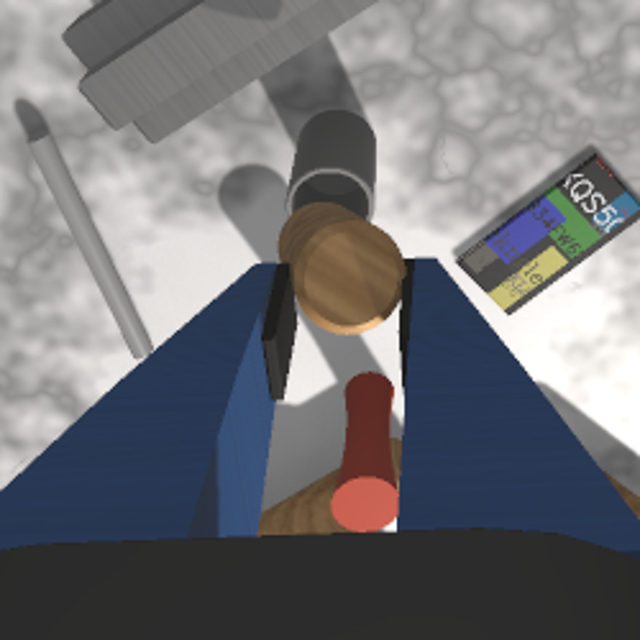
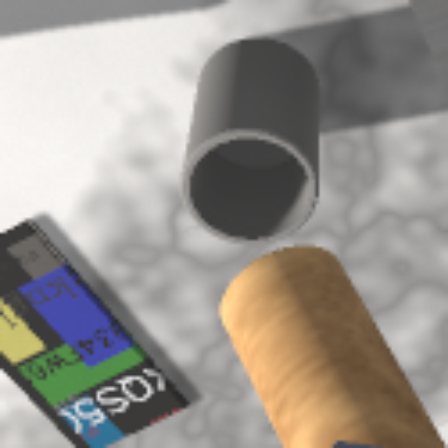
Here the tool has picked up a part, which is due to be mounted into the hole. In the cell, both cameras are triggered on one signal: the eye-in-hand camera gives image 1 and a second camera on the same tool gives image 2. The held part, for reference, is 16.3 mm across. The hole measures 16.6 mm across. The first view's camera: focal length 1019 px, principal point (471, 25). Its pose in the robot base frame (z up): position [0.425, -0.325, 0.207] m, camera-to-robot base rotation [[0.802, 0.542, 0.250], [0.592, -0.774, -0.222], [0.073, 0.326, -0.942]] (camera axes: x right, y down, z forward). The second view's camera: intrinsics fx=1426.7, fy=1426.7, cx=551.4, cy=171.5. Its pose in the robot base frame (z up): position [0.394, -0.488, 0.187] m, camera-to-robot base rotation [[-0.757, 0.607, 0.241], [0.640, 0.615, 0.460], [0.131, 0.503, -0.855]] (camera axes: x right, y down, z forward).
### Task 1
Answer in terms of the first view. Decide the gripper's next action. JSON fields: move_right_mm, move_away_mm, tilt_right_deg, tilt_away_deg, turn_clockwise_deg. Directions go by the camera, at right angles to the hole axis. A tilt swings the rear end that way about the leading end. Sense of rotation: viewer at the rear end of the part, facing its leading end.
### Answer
{"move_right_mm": 1.0, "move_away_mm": 4.6, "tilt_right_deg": -6, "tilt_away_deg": 26, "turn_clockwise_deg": 0}
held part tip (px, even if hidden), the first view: (320, 244)
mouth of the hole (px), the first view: (330, 206)
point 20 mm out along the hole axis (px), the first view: (324, 257)
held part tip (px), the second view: (278, 285)
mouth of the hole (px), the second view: (250, 189)
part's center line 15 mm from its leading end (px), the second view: (324, 371)
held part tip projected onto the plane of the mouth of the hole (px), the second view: (283, 192)
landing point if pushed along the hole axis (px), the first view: (328, 187)
